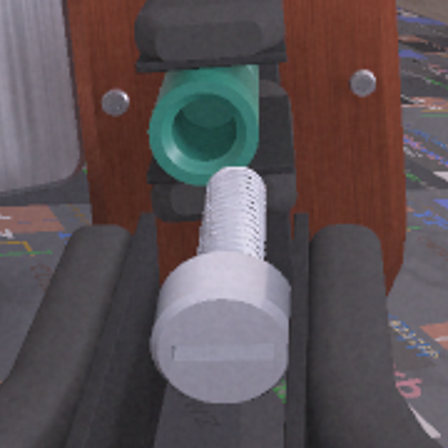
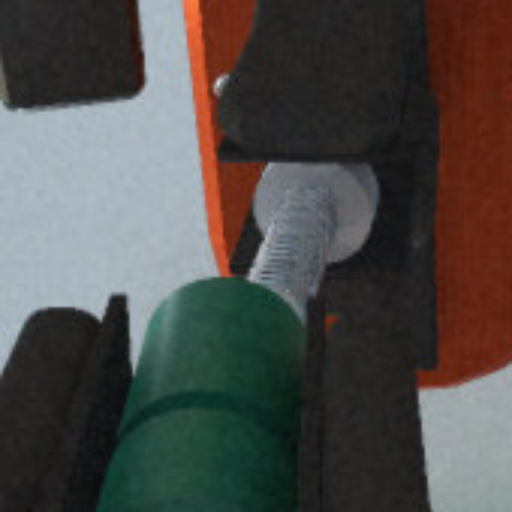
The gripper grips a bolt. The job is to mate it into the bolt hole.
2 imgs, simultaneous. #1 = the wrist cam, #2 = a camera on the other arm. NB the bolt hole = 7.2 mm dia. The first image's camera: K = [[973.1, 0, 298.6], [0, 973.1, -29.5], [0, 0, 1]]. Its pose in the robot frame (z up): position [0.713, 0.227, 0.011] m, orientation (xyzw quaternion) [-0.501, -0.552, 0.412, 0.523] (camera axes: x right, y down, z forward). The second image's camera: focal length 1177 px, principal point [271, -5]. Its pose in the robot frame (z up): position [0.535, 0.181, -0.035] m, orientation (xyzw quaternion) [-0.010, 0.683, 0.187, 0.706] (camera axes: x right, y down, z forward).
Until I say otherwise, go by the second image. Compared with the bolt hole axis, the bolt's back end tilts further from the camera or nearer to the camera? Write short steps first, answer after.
Tip at [269, 315]
20 mm back along its center line: [317, 197]
If it were straight, that would be at [280, 202]
The difference has a component of 11.2 px nearer to the camera
At about 9.32 px/mm, that's 11.2 / 9.32 = 1.2 mm
Its back end leans asin(1.2 / 20) = 3° that way, so its tip points further from the camera
Answer: Nearer

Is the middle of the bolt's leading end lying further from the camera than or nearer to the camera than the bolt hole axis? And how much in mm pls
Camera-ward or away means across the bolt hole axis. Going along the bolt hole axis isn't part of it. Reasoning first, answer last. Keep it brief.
The second image: tip at [269, 315], bolt hole at [226, 350]
The first image: tip at [236, 190], bolt hole at [203, 133]
Let g be the gap along the axis, d the offset away from the second image's camera, and s the offset to the right in the second image
s ≈ 2.9 mm
In the second image it looks 3.2 mm out along the axis: 0.56 g - 0.83 d + 0.02 s = 3.2
In the first image it looks 4.0 mm across the axis (right is positive): 0.93 d + 0.36 s = 4.0
Solving: g = 10.3 mm, d = 3.2 mm
Answer: 3.2 mm further

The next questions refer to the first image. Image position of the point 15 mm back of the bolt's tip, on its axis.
[228, 290]

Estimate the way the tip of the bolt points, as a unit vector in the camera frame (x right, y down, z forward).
[-0.02, -0.35, 0.94]

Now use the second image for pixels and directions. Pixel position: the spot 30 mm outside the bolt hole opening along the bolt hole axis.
[254, 170]

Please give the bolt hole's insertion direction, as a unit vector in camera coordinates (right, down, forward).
[-0.05, 0.29, -0.96]

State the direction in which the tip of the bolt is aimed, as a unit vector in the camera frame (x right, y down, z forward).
[-0.23, 0.32, -0.92]

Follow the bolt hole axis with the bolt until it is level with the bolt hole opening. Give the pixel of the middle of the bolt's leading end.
[261, 393]

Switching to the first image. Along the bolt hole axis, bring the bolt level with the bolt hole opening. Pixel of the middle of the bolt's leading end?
[238, 153]
